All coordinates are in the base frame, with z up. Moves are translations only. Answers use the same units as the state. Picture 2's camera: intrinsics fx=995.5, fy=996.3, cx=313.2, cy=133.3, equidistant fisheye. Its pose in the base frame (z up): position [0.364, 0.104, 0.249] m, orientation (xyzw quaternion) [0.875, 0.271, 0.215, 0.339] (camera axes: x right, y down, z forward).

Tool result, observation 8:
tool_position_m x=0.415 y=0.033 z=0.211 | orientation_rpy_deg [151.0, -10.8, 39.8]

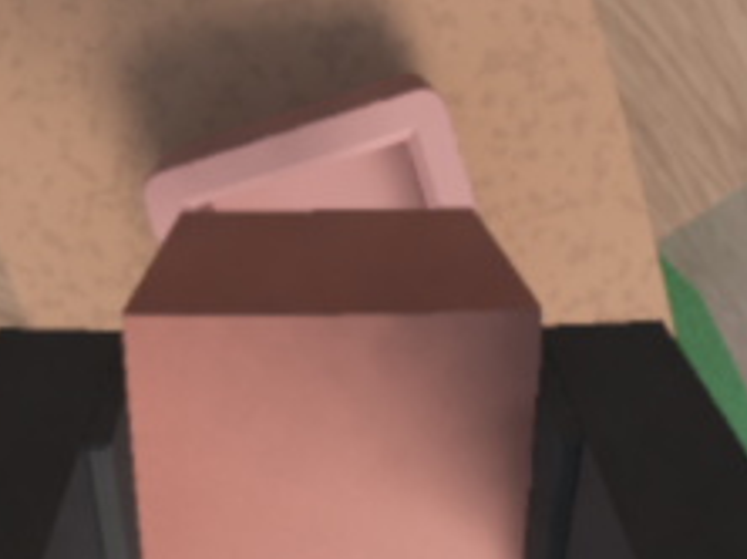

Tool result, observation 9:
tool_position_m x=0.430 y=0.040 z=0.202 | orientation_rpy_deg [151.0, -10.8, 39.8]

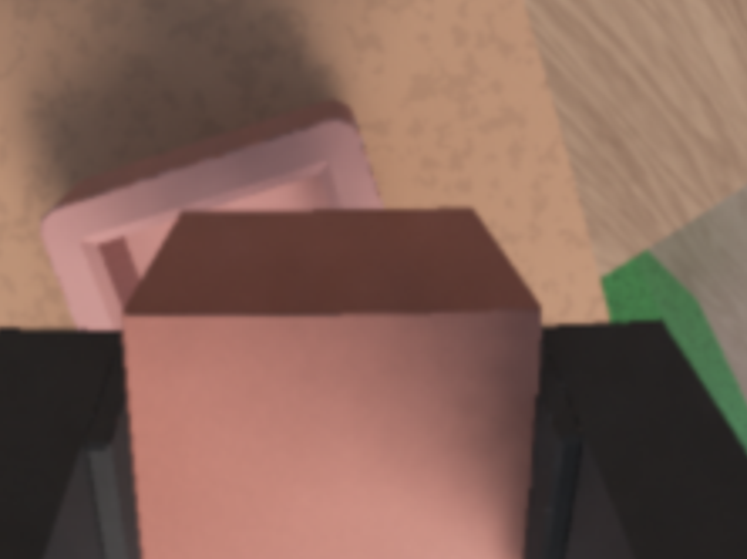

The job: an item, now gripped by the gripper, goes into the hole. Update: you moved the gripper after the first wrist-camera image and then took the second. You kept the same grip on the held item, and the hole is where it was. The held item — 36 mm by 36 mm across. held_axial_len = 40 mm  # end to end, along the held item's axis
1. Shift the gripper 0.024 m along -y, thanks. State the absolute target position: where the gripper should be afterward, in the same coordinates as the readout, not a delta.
x=0.430 y=0.016 z=0.202
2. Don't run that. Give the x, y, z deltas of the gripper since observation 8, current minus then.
x=0.015 y=0.007 z=-0.009
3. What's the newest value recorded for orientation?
[151.0, -10.8, 39.8]
